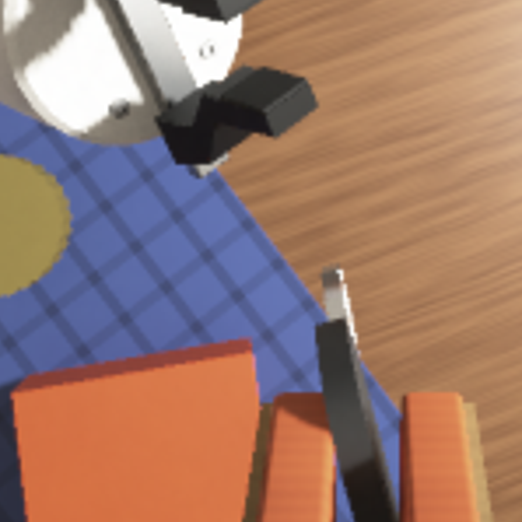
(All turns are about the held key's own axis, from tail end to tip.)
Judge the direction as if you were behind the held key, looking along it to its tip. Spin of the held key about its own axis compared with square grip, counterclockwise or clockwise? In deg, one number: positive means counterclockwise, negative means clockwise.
14
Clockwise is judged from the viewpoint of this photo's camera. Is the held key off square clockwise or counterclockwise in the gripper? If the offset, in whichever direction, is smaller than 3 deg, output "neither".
Counterclockwise
